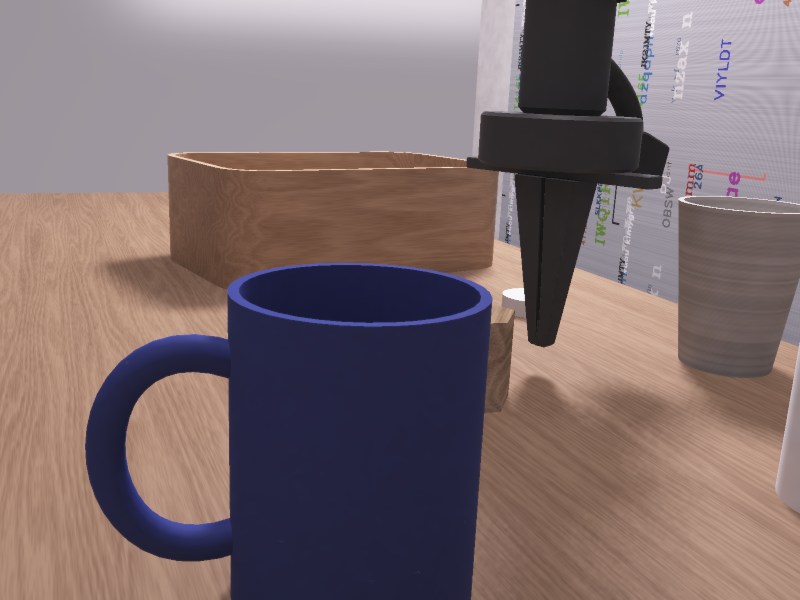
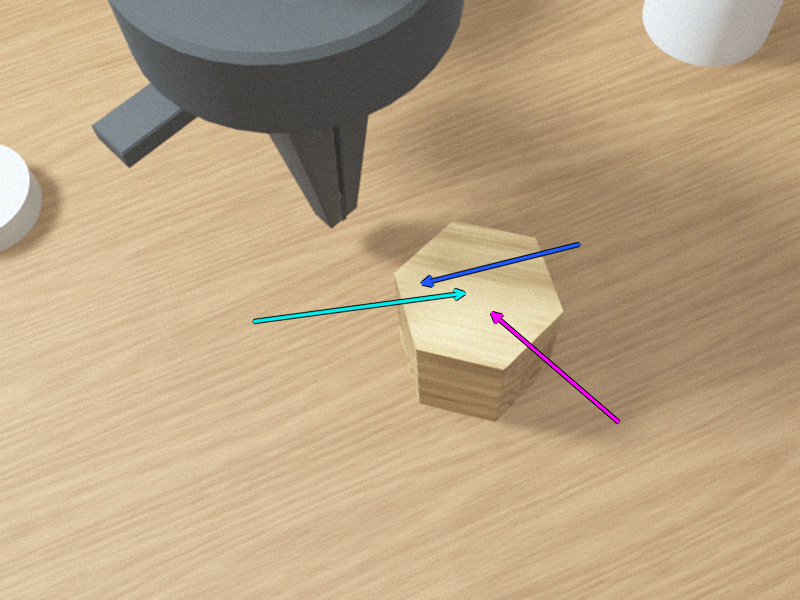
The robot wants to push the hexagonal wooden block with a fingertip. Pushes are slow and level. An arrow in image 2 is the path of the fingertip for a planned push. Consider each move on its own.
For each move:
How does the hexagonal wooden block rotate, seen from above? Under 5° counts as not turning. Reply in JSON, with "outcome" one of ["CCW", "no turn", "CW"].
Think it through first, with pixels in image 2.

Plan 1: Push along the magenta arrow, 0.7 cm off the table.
Center of mass: (474, 324)
Path: (617, 421) to (492, 313)
Looking along the push, its line passes 1.2 cm right of the center of mass.
Pushing on the right turns it counterclockwise.
Answer: {"outcome": "CCW"}

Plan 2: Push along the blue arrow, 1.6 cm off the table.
Center of mass: (474, 324)
Path: (578, 244) to (423, 283)
Looking along the push, its line passes 2.1 cm right of the center of mass.
Pushing on the right turns it counterclockwise.
Answer: {"outcome": "CCW"}
